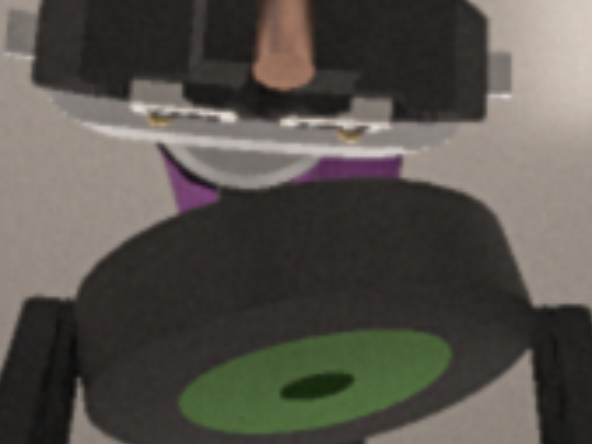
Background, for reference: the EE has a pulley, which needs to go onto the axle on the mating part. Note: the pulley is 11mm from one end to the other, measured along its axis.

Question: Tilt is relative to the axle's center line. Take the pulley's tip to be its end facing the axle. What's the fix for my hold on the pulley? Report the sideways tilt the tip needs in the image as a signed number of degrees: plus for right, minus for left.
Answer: 11.9°
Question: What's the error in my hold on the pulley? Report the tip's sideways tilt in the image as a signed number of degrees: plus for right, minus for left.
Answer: -11.9°
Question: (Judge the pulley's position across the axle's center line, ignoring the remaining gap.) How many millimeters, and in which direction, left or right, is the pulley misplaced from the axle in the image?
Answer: 1.3 mm, right
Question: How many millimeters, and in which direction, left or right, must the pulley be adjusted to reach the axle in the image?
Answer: 1.3 mm, left
